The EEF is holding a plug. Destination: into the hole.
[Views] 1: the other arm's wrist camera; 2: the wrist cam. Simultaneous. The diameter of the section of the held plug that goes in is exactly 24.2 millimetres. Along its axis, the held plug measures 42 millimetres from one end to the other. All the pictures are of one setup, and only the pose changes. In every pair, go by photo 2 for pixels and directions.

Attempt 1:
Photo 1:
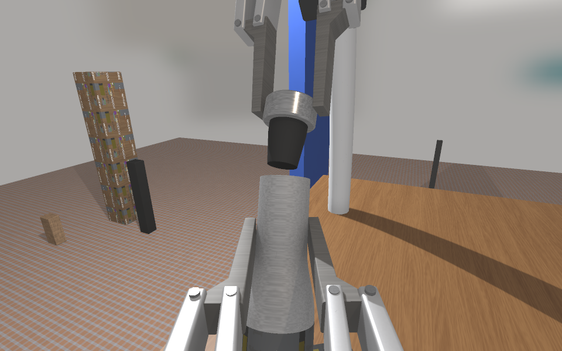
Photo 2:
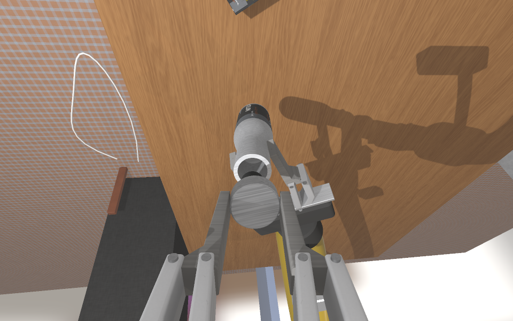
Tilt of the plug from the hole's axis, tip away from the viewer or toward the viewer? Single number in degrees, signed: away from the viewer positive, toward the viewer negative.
6
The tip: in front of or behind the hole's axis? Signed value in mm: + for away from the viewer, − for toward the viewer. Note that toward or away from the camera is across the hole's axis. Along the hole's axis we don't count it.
6
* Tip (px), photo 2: (252, 182)
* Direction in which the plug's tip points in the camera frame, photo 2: [-0.07, -0.33, 0.94]

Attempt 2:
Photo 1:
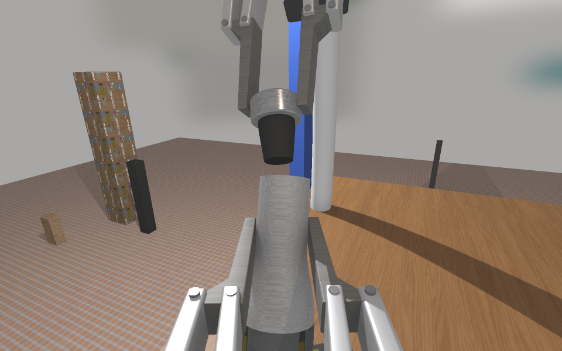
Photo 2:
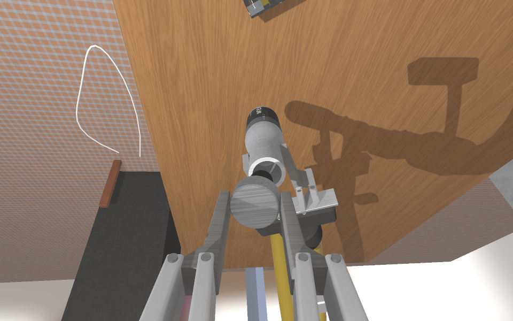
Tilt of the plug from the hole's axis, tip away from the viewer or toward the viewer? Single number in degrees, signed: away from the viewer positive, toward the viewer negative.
4
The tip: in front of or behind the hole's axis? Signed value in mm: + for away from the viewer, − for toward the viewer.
0
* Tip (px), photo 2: (261, 180)
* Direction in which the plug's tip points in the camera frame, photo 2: [0.13, -0.36, 0.92]

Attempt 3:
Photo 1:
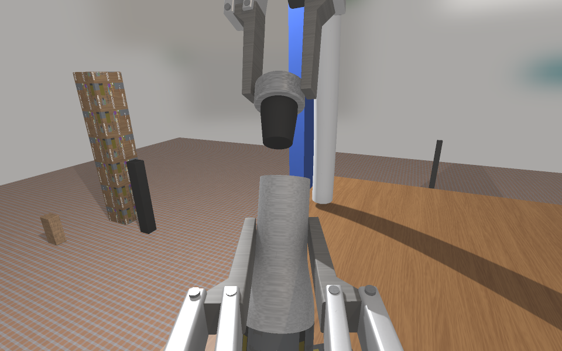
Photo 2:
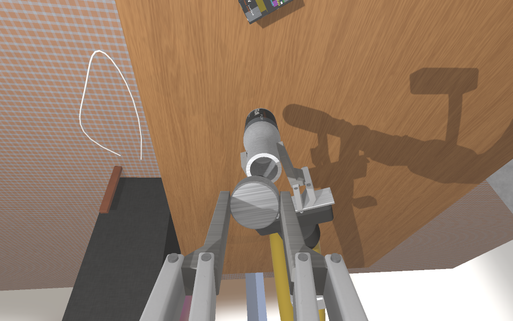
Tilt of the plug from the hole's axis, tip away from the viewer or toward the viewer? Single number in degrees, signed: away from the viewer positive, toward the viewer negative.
11
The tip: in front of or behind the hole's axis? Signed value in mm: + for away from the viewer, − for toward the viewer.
4
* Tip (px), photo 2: (258, 186)
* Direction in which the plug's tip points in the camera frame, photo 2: [0.07, -0.22, 0.97]

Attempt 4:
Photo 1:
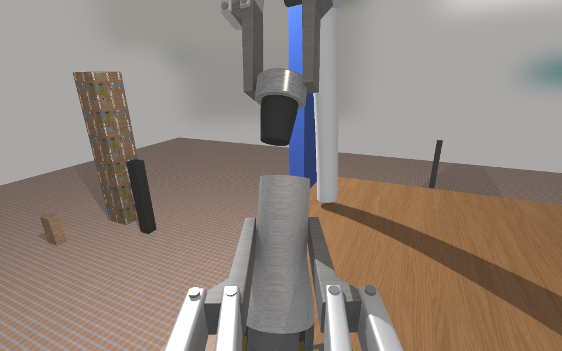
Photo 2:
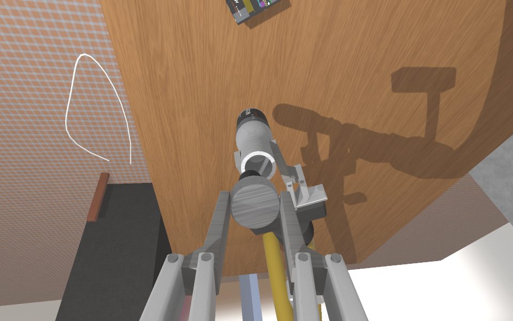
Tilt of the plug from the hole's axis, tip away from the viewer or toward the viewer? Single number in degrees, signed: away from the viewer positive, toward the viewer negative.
2
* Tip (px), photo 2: (250, 180)
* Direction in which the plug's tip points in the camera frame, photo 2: [-0.12, -0.36, 0.93]

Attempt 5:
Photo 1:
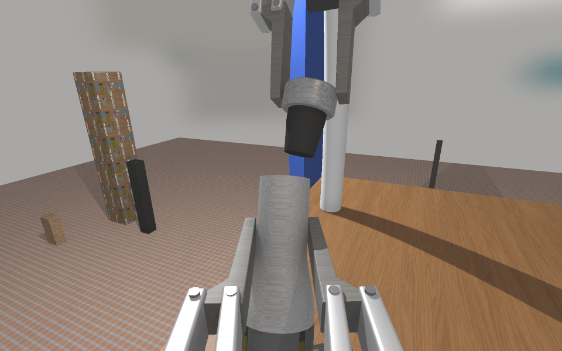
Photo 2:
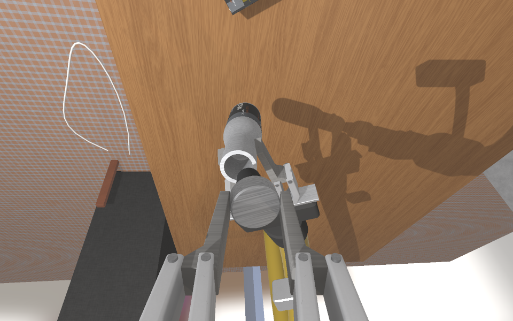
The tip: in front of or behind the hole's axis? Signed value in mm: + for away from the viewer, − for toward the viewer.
1
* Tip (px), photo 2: (248, 178)
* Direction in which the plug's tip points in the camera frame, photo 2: [-0.16, -0.42, 0.89]
